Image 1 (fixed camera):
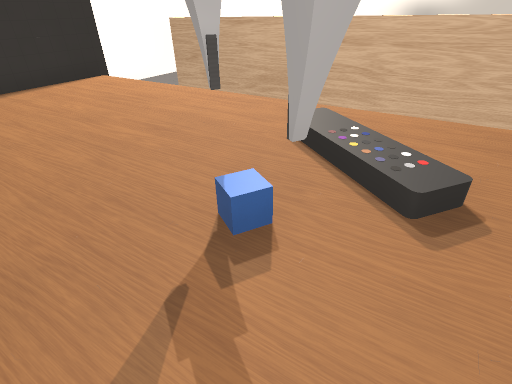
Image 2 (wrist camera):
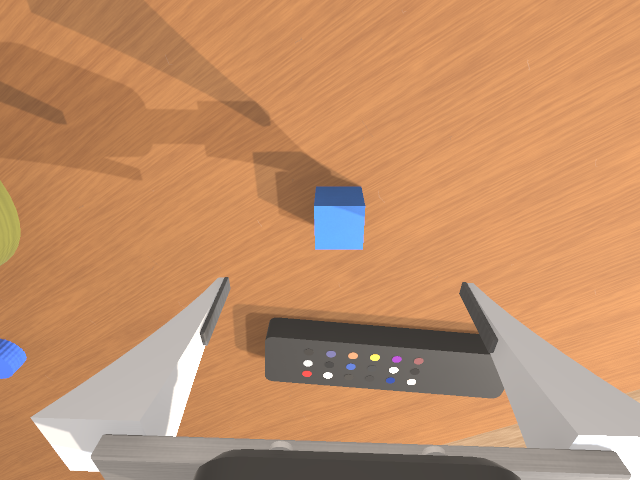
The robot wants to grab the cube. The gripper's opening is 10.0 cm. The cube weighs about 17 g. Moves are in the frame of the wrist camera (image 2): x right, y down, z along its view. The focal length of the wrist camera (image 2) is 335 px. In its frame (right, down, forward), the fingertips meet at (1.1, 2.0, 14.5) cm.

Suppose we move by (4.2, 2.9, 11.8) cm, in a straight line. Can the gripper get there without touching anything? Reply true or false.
false

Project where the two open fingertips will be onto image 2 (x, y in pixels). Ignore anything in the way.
(323, 300) and (450, 303)

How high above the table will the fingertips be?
-1.8 cm
